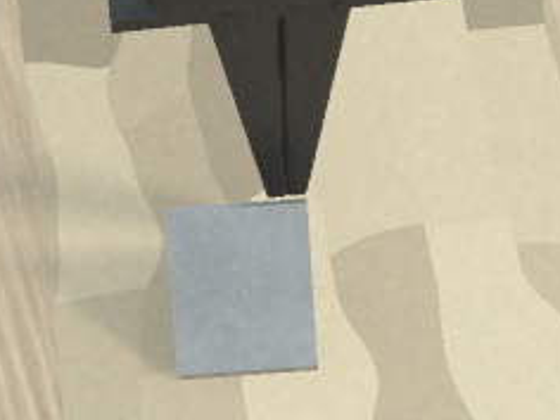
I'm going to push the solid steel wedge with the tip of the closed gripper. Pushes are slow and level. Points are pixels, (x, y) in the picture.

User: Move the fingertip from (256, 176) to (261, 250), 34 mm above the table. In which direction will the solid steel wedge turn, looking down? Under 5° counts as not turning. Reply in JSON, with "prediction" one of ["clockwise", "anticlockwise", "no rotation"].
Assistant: {"prediction": "clockwise"}
